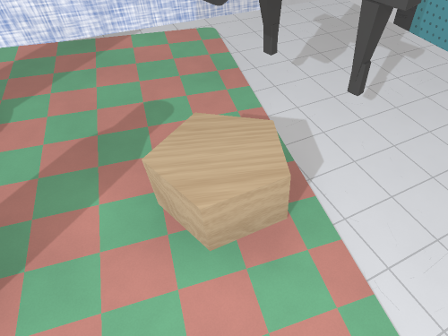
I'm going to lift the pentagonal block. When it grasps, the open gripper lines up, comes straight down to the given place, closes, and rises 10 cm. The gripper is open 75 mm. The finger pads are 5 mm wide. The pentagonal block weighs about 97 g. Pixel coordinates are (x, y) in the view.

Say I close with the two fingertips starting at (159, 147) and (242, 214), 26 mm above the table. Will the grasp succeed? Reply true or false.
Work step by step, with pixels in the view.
Way in: clear.
The fingers overlap it by 11 mm from their tips.
Width at the pads: 62 mm
Once gripped, the pads press on it about 20° from head-on.
Weight: about 97 g
Center of mass: (224, 175), 17 mm horizontally from the middle of where it's gripped
The pads can hold that.
Answer: true
